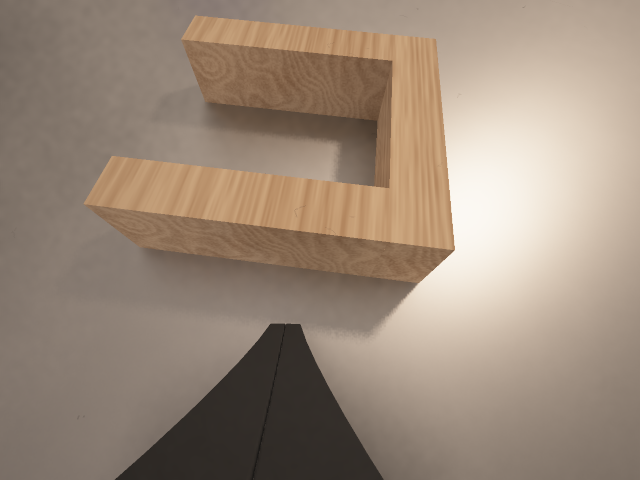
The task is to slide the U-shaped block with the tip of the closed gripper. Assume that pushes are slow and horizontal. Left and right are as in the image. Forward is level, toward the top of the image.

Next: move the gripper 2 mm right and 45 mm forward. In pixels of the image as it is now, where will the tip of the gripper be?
(295, 220)

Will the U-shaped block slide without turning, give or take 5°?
Yes.
